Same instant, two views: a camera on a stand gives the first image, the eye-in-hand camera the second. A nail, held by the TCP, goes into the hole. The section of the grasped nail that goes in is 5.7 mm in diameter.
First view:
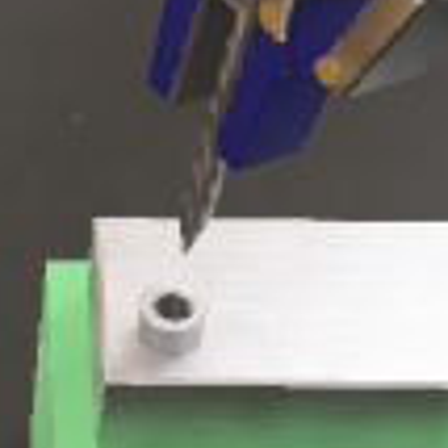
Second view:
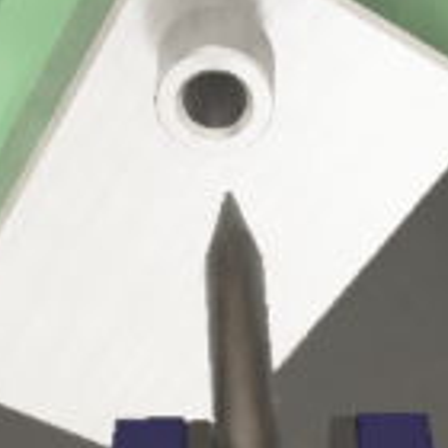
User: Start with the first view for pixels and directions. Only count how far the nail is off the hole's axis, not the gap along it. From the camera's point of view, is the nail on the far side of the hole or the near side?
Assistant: The far side
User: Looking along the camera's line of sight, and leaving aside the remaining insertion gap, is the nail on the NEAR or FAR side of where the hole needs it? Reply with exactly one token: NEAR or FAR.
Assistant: FAR
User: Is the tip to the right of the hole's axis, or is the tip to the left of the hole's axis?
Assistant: right
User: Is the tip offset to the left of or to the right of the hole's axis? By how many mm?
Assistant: right, 0.6 mm
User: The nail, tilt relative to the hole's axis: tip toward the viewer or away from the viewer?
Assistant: toward
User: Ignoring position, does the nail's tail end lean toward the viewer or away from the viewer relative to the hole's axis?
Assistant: away
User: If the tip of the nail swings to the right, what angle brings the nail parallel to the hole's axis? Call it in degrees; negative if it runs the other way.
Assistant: +6.0
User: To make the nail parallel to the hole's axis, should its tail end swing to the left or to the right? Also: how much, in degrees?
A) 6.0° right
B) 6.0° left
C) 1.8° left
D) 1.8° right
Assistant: B
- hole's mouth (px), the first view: (173, 304)
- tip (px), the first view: (184, 253)
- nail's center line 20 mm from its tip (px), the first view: (209, 166)
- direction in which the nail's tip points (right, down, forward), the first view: [-0.14, 0.76, 0.63]
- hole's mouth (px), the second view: (214, 105)
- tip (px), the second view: (228, 193)
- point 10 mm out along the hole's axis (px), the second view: (212, 164)
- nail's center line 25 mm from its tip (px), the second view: (244, 413)
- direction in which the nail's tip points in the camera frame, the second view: [-0.07, -0.89, 0.46]
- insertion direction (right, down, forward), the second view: [0.00, -0.78, 0.63]
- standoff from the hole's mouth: 11.4 mm
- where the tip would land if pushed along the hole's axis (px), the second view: (230, 124)
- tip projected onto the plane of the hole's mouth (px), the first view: (178, 294)
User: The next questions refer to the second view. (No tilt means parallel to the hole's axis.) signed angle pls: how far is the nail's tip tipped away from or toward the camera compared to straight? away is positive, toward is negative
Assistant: -11.3°
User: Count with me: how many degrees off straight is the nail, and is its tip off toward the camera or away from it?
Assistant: 11.3 degrees, toward the camera.
